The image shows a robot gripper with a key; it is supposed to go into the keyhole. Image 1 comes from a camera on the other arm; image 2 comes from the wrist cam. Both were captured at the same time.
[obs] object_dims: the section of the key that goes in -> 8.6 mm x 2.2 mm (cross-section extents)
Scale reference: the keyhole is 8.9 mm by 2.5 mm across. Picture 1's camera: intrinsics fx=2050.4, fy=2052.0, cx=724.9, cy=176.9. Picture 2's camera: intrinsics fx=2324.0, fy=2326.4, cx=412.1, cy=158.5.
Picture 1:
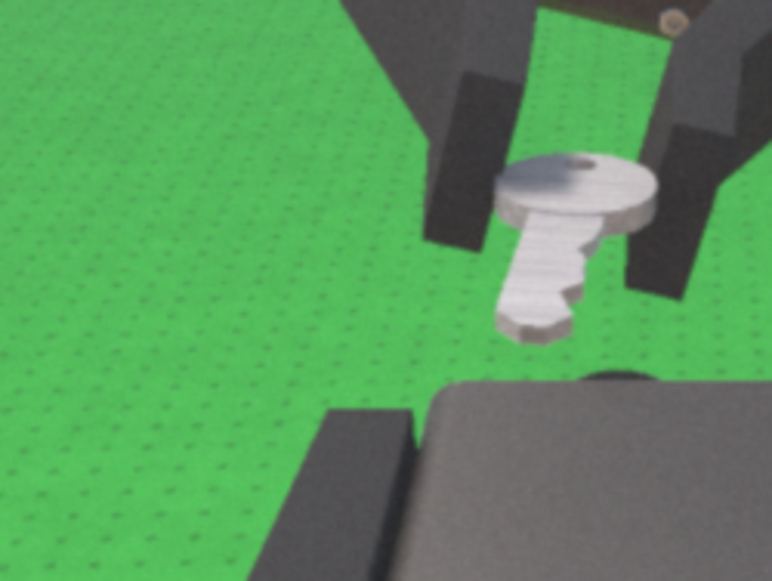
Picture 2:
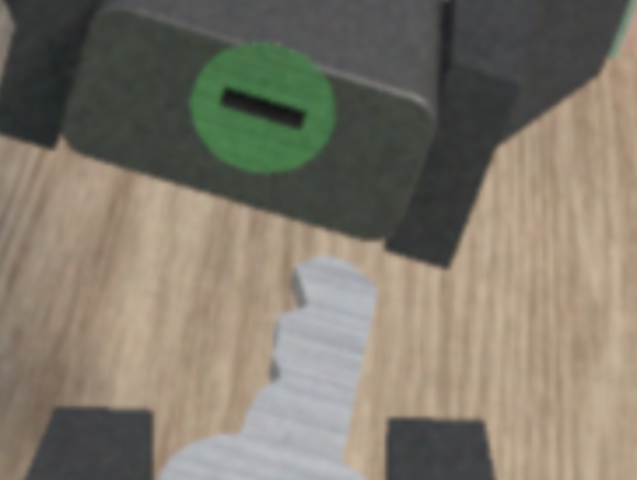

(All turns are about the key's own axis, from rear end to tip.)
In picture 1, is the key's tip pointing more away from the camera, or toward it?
Toward
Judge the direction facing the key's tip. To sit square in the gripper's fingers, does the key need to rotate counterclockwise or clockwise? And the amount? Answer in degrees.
Clockwise, 13°
